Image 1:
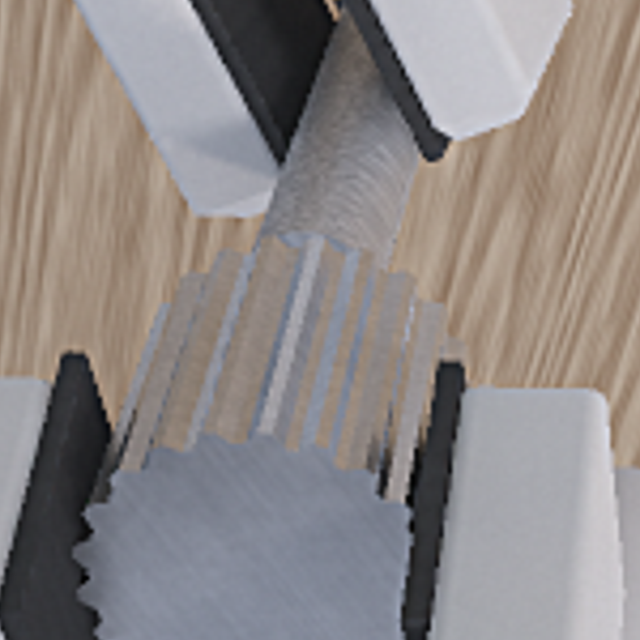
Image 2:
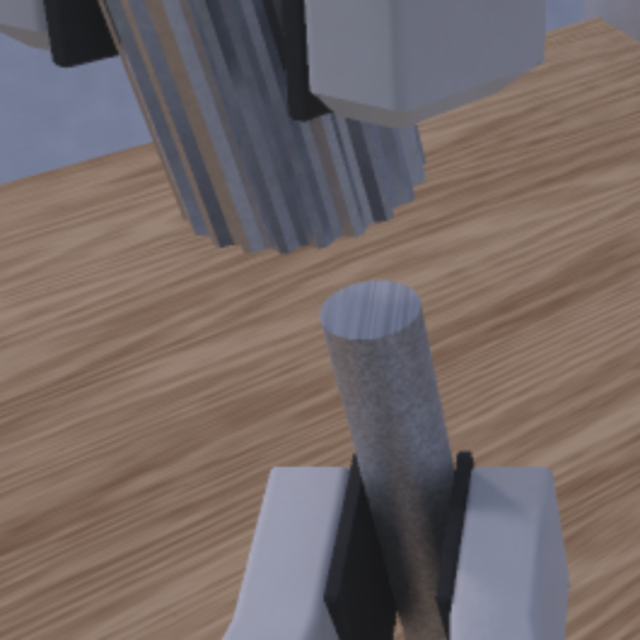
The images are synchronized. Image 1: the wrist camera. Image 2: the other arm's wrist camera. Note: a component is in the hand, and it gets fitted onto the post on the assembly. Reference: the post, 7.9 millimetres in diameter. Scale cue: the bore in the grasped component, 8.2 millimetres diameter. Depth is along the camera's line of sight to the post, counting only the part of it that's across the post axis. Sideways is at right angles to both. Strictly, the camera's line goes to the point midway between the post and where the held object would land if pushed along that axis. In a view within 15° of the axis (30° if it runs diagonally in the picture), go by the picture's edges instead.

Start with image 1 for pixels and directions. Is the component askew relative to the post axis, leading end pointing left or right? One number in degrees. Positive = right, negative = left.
-2
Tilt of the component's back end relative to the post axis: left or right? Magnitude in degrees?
2 degrees right
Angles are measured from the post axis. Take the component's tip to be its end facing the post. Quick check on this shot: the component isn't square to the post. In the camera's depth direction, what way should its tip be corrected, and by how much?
Toward the camera, 2°
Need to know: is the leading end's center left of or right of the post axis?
Right
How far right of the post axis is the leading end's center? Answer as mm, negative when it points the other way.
1.5
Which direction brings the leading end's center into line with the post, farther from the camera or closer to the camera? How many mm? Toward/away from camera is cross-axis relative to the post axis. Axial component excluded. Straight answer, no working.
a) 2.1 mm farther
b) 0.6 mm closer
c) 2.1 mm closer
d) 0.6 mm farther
a
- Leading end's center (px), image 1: (311, 377)
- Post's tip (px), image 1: (310, 290)
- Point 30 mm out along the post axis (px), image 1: (206, 603)
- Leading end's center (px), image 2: (305, 184)
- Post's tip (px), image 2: (370, 309)
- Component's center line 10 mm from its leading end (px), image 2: (264, 55)
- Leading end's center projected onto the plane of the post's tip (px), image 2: (337, 312)
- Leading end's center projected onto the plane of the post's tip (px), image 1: (344, 270)
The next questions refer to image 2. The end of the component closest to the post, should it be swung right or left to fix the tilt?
It should be swung left.
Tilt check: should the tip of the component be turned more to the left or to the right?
left
